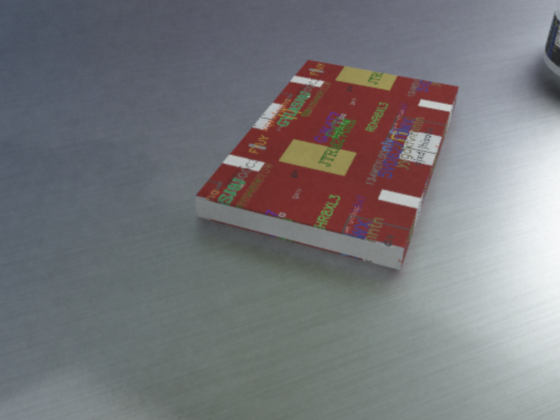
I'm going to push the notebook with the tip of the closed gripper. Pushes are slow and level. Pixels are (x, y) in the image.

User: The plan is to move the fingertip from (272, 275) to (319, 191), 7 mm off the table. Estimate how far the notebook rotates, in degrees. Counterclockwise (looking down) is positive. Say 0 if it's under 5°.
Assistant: 0
